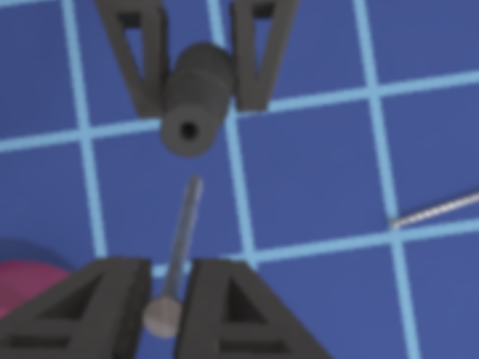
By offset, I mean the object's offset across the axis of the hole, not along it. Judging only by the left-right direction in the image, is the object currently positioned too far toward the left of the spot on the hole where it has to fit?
No

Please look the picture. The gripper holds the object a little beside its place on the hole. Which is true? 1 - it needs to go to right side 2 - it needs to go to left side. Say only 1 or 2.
2

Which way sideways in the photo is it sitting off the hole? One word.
right
